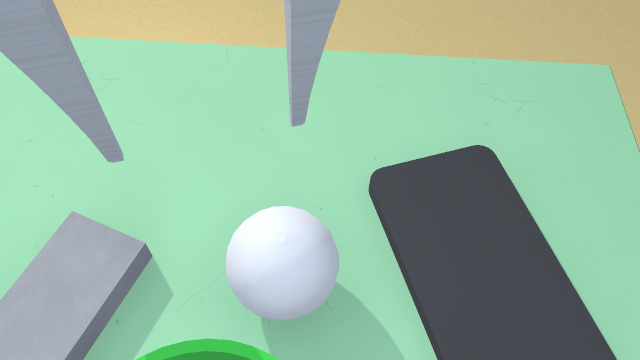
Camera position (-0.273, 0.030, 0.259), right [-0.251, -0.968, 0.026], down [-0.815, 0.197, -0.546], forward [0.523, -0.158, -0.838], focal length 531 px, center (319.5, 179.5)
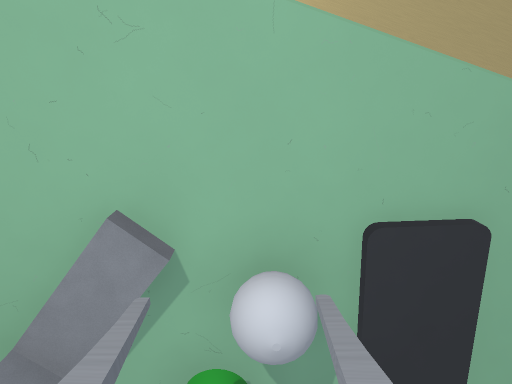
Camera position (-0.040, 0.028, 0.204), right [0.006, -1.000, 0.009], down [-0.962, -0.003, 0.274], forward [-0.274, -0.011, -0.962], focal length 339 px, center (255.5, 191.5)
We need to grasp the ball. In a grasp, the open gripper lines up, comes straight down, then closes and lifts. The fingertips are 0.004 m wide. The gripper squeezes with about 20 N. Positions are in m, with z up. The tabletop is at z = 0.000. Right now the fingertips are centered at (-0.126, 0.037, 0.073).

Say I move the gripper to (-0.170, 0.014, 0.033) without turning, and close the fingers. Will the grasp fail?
No

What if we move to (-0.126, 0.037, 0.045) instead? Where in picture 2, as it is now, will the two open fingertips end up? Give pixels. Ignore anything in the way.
(166, 268) and (305, 266)

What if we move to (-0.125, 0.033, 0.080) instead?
(154, 306) and (327, 303)

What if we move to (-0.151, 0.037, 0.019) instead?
(179, 283) and (297, 281)

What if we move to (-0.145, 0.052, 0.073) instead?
(119, 336) and (279, 334)

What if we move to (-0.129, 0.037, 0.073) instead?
(150, 306) and (315, 303)
